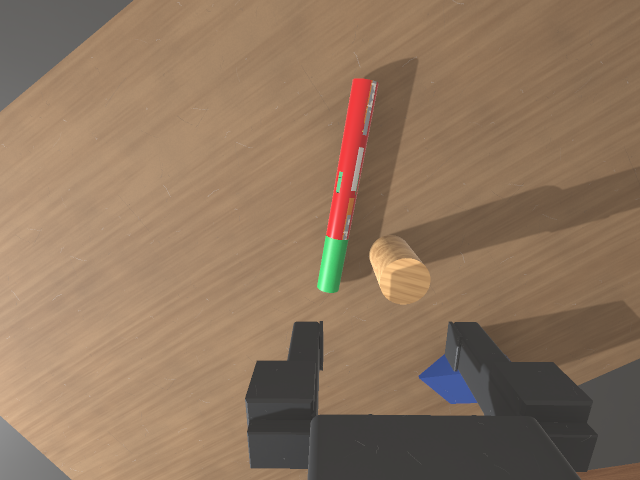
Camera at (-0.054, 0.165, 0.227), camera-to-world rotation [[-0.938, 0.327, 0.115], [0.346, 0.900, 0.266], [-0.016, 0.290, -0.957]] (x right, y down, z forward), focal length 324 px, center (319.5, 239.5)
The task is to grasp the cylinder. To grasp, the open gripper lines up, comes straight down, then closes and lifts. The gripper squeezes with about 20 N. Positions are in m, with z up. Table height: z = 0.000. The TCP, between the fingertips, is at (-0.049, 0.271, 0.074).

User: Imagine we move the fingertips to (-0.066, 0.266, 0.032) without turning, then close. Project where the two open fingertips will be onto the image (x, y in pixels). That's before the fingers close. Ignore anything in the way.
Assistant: (346, 286) and (447, 286)

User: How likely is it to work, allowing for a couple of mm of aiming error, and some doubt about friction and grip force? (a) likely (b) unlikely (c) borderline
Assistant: a

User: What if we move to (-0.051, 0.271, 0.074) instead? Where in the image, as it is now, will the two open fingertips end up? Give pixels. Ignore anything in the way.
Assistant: (326, 336) and (449, 337)

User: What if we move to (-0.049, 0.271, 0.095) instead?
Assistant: (321, 363) and (461, 364)

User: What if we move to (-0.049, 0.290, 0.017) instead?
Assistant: (332, 313) and (424, 313)

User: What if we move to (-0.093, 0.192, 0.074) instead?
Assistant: (353, 167) and (498, 167)

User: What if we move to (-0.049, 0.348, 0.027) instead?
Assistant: (359, 385) and (448, 385)

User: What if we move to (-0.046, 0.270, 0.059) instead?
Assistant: (317, 323) and (431, 323)

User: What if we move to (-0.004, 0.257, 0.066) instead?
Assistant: (239, 332) and (355, 332)

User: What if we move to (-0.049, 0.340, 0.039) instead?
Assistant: (357, 388) and (451, 389)
